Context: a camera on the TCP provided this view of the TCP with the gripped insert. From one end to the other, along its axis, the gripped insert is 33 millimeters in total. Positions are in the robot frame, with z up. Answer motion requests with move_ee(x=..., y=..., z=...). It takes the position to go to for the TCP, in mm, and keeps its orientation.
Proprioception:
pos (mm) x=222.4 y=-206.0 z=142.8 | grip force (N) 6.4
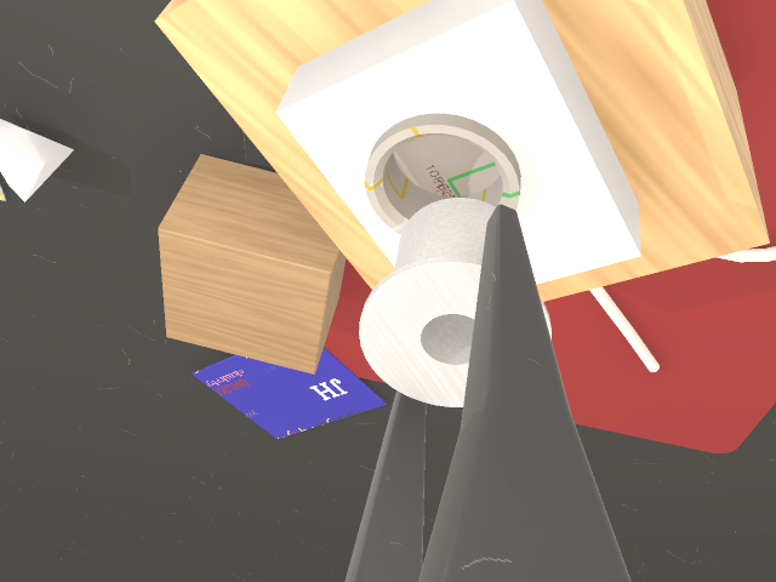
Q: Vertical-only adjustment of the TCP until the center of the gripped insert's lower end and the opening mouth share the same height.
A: move_ee(x=222.4, y=-206.0, z=125.4)
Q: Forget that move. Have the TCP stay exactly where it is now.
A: move_ee(x=222.4, y=-206.0, z=142.8)
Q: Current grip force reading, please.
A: 6.4 N
